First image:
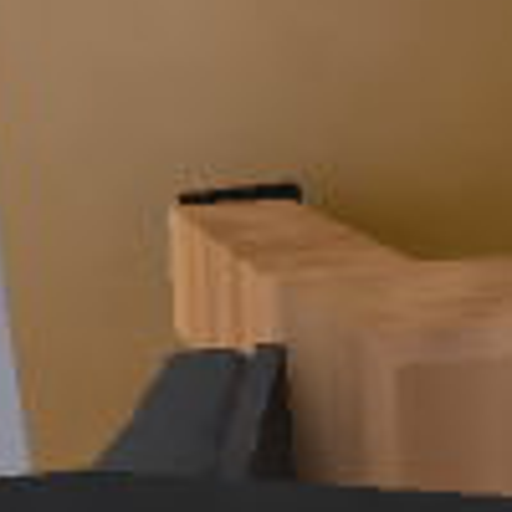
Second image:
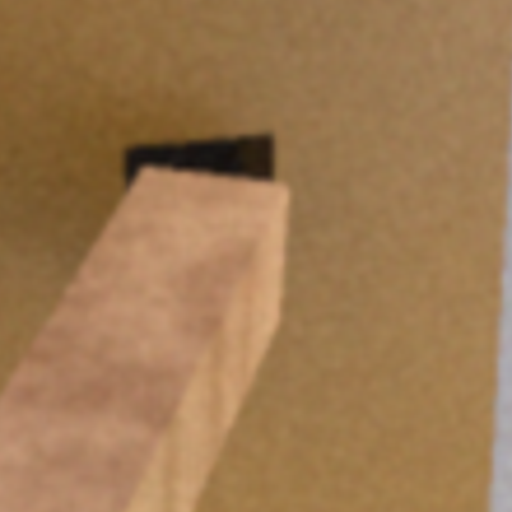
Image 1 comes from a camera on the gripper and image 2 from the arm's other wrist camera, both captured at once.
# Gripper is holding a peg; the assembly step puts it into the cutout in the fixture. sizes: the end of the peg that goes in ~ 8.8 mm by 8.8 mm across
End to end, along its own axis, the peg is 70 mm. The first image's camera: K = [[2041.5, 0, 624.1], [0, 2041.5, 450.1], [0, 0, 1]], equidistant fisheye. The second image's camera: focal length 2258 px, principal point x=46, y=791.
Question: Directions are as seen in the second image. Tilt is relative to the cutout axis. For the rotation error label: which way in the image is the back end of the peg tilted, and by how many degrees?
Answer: Left, 19°
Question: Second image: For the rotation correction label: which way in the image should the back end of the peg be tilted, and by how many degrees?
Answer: Right, 19°
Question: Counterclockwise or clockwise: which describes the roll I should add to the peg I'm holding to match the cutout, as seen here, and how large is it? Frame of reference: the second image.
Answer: Counterclockwise, 5°.
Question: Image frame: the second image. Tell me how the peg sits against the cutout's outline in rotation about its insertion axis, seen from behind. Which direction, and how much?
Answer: Clockwise, 5 degrees
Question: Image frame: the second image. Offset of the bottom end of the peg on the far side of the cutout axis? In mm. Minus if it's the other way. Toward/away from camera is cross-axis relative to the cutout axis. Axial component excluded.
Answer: -0.1
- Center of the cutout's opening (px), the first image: x=245, y=248
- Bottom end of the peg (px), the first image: x=231, y=263
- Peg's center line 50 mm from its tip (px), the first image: x=399, y=390
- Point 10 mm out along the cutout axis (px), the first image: x=222, y=271
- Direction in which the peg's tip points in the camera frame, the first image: [-0.35, -0.21, 0.91]
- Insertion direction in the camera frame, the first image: [-0.02, -0.26, 0.97]
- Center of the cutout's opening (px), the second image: x=201, y=211
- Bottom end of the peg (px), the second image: x=213, y=243
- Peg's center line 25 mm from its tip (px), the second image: x=104, y=445
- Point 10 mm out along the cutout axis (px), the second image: x=218, y=280
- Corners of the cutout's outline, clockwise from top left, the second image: x=122, y=146, x=274, y=132, x=276, y=274, x=130, y=287
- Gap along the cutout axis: 5.2 mm
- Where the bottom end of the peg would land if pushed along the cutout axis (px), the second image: x=204, y=208
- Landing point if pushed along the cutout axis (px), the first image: x=243, y=251
